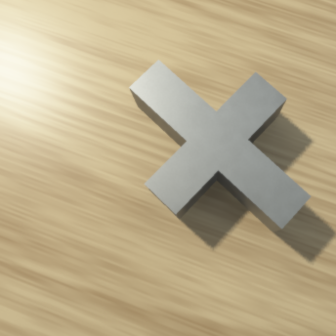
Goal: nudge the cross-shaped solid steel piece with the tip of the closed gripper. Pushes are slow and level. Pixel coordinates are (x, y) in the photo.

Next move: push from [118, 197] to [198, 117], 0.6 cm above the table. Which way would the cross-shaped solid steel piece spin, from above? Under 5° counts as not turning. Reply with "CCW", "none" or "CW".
CW
